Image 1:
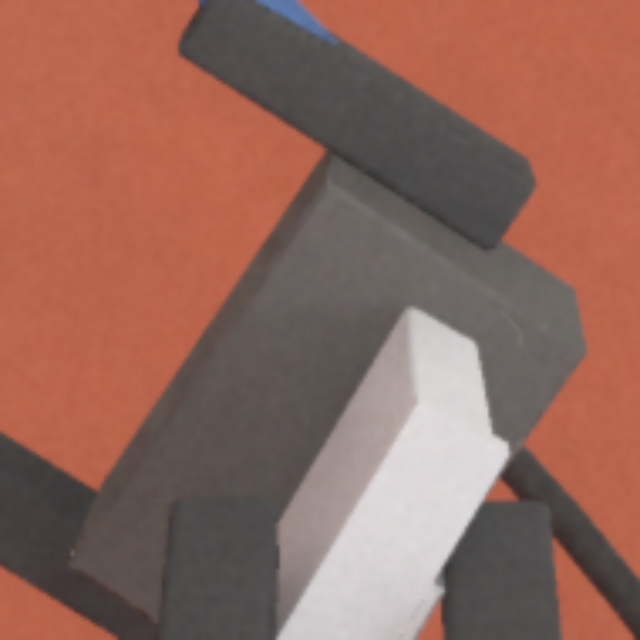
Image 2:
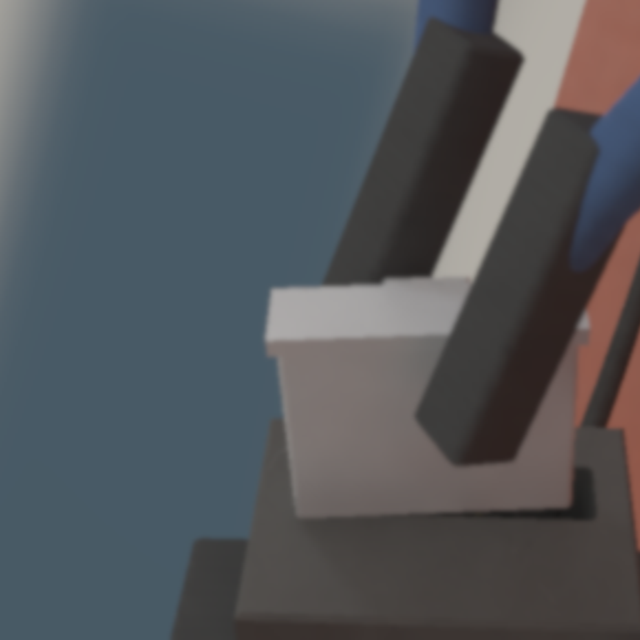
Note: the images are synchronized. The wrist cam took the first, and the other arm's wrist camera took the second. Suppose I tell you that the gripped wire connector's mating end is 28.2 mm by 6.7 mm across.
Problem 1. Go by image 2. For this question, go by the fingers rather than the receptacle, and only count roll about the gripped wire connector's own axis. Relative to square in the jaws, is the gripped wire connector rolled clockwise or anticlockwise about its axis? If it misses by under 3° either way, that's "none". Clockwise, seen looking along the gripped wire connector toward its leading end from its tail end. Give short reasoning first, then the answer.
Across its leading end, its midline runs from (297, 494) to (567, 483)
Square in the fingers, that would run from (312, 548) to (543, 434)
So it's rolled about 30° clockwise
Final answer: clockwise
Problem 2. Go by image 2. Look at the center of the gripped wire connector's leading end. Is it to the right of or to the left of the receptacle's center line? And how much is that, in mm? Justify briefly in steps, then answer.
Leading end at (433, 488), receptacle at (459, 489)
Gap along the axis ≈ 0.7 mm
Pushed straight in, it lands at (433, 493)
Its miss has a component of 26.5 px to the left
Scale that way ≈ 9.53 px/mm
Offset = 26.5 / 9.53 = 2.8 mm
Final answer: 2.8 mm left
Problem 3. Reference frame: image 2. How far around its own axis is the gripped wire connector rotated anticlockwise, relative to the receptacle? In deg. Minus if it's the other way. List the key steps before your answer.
Across its leading end, its midline runs from (297, 494) to (567, 483)
Matched to the receptacle, that would run from (298, 488) to (568, 489)
So it's rolled about 3° anticlockwise
Final answer: +3
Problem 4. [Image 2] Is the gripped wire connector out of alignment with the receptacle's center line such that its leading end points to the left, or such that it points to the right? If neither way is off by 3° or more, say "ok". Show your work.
Leading end at (433, 488)
20 mm back along its center line: (428, 346)
If it were straight, that would be at (436, 351)
The difference has a component of 7.8 px to the left
At about 10.45 px/mm, that's 7.8 / 10.45 = 0.7 mm
Its tail end leans asin(0.7 / 20) = 2° that way, so its leading end points to the right
Final answer: ok
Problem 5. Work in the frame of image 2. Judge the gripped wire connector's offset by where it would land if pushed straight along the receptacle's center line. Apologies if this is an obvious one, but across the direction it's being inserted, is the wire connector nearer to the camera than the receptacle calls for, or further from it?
nearer
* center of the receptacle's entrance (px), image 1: (344, 497)
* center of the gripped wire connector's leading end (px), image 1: (356, 470)
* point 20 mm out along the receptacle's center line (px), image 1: (329, 613)
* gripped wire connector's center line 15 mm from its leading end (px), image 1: (355, 548)
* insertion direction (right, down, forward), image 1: [0.06, -0.09, 0.99]
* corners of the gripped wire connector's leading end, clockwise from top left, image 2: (299, 469), (564, 459), (571, 508), (295, 520)
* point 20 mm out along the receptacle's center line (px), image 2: (465, 352)
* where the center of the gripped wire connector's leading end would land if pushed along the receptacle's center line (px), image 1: (357, 466)
